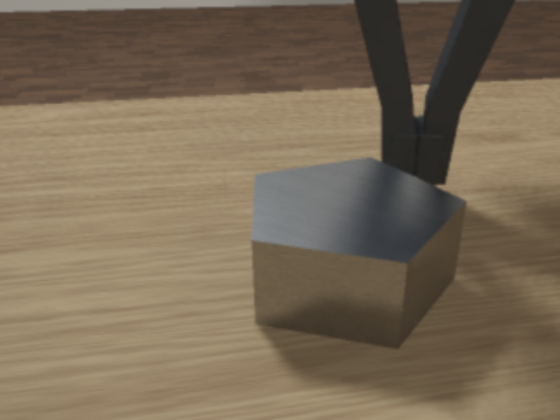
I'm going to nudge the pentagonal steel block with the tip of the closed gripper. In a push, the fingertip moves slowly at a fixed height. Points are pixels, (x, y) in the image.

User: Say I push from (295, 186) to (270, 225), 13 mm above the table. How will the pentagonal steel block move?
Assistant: It slides, and turns counterclockwise by about 25° (seen from above).

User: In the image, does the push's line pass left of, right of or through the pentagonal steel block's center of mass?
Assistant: Left of it

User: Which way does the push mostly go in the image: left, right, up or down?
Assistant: down
